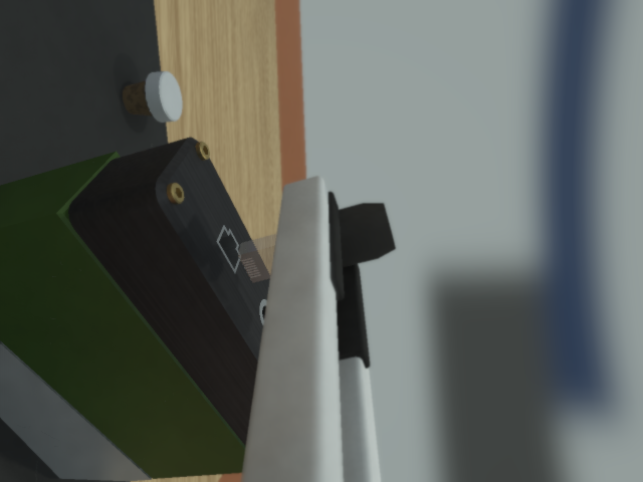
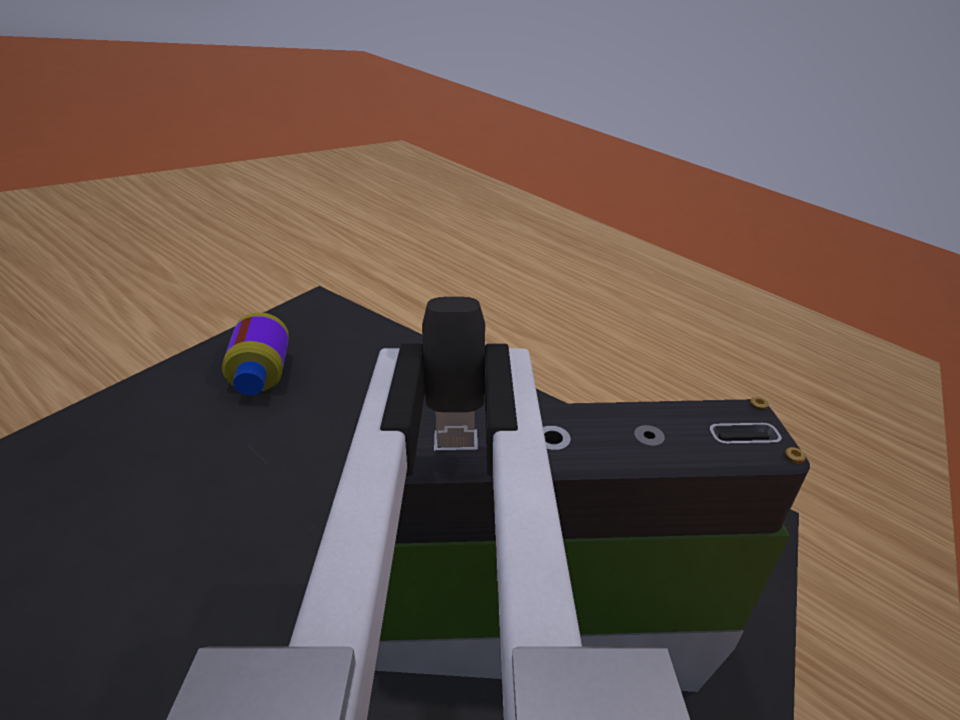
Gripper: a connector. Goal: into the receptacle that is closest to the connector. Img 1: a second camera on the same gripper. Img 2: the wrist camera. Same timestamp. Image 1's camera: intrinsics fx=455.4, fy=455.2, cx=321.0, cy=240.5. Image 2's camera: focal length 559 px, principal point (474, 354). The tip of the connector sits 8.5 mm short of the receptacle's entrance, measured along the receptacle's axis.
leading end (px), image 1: (246, 263)
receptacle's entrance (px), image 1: (229, 249)
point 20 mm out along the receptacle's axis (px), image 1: (283, 237)
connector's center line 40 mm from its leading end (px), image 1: (367, 231)
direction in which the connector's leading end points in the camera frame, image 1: [-0.95, 0.25, 0.17]
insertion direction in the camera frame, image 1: [-0.95, 0.19, 0.26]
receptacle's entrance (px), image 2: (455, 439)
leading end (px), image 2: (455, 440)
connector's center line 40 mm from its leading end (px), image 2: (453, 327)
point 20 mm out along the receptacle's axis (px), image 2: (454, 393)
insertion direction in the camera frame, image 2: [0.01, 0.82, 0.57]
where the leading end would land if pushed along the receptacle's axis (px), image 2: (456, 459)
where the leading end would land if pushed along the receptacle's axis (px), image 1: (222, 267)
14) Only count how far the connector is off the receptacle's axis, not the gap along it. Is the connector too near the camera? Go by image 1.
Yes
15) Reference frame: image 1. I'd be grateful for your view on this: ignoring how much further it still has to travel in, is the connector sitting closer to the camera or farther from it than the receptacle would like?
closer
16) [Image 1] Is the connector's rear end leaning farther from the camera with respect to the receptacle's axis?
yes
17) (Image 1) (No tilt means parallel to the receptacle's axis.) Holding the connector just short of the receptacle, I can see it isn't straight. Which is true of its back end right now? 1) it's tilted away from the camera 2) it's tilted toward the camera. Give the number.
1
